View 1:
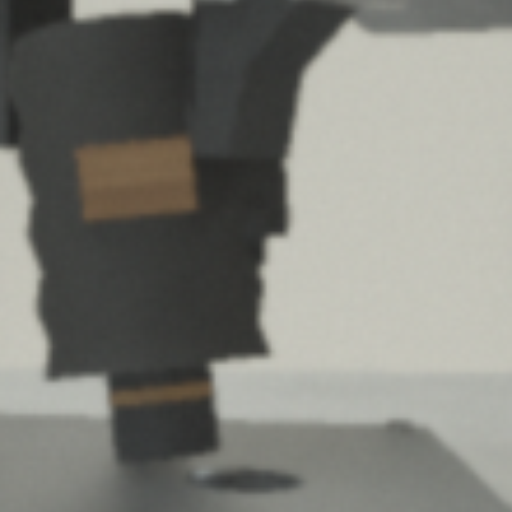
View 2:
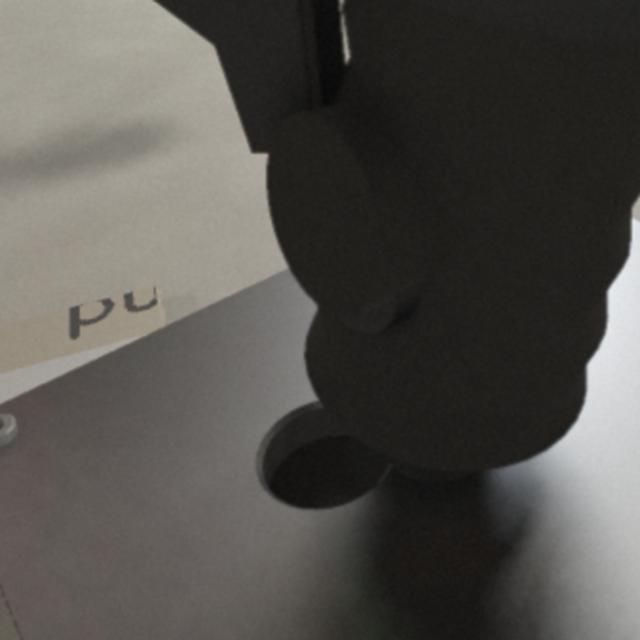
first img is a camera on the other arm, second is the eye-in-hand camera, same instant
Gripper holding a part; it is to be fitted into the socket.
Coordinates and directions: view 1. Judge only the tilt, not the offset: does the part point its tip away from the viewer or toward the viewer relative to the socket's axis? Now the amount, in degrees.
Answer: toward, 7 degrees

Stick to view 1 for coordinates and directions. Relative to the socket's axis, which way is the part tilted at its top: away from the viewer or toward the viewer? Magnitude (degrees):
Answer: away, 7 degrees

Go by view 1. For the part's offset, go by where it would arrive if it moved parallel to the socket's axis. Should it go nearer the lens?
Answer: Yes

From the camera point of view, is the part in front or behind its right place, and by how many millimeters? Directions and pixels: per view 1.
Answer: Behind, 7.4 mm

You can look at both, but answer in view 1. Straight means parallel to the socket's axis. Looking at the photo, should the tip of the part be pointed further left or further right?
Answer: It should be pointed further left.
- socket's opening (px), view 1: (243, 479)
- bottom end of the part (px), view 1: (168, 456)
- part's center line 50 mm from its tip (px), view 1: (129, 108)
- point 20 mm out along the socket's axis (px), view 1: (249, 338)
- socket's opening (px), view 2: (327, 450)
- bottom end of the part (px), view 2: (432, 431)
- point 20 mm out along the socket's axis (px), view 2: (310, 323)
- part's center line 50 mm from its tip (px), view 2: (506, 70)
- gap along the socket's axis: 0.15 cm
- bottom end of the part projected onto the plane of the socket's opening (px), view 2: (433, 440)
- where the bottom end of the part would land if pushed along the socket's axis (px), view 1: (167, 467)

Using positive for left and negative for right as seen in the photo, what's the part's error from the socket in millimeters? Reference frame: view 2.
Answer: -13.1 mm

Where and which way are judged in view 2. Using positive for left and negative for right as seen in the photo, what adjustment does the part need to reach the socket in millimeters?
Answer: +13.1 mm
